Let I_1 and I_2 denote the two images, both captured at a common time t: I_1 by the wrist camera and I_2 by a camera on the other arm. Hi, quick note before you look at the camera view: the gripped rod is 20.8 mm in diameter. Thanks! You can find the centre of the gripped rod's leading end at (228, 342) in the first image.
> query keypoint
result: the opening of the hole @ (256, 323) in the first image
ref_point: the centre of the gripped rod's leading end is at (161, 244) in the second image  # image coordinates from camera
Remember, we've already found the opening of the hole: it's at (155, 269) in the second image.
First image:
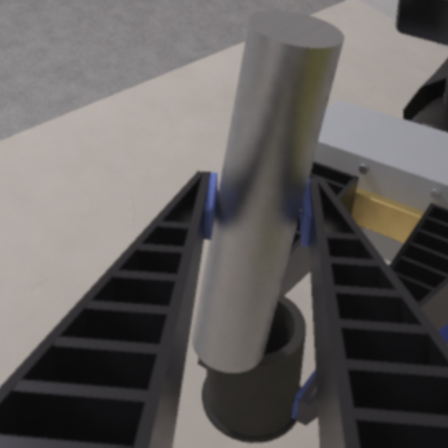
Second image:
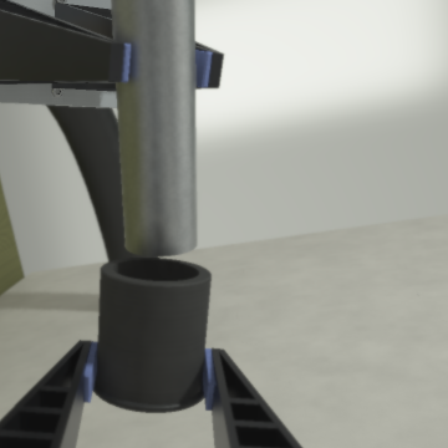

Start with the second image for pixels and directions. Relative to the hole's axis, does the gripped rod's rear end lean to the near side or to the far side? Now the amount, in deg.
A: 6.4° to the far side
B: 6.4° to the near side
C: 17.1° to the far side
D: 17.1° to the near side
B
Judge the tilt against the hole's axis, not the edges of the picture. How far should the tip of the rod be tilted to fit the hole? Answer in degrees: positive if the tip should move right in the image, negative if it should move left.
-5.3°
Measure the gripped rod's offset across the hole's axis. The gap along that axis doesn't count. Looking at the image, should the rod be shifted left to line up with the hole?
Yes
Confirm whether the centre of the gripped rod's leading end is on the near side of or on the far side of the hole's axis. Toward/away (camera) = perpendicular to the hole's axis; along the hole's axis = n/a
far side
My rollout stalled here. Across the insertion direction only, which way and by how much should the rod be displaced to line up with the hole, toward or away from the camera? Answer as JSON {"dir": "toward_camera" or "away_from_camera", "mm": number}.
{"dir": "toward_camera", "mm": 13.7}
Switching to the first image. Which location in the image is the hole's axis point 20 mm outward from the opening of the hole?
(258, 273)
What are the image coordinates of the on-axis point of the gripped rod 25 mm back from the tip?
(242, 275)
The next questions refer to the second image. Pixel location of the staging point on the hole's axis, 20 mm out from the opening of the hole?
(160, 194)
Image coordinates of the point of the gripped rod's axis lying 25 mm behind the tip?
(158, 157)
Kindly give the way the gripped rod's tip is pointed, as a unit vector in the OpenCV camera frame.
[0.05, 0.92, 0.39]
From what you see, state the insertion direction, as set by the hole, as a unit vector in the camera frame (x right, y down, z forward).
[-0.05, 0.96, 0.29]
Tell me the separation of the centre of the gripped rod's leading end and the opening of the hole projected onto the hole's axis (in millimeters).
4.0 mm
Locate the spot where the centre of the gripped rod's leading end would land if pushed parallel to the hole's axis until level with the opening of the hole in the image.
(160, 258)
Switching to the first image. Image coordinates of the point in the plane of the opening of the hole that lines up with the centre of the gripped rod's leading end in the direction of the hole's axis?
(227, 352)
